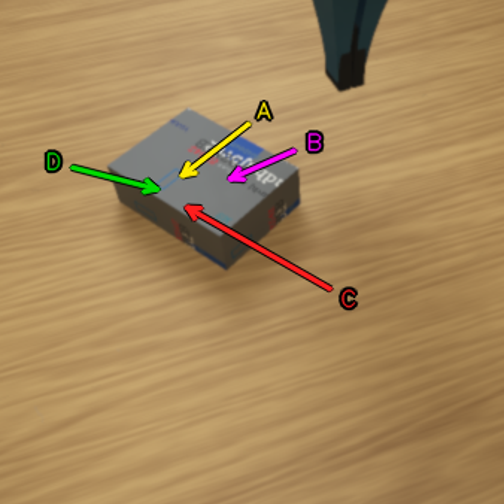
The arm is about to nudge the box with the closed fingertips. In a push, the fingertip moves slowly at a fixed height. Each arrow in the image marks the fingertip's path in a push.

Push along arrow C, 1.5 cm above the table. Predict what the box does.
It slides, and turns clockwise by about 30° (seen from above).
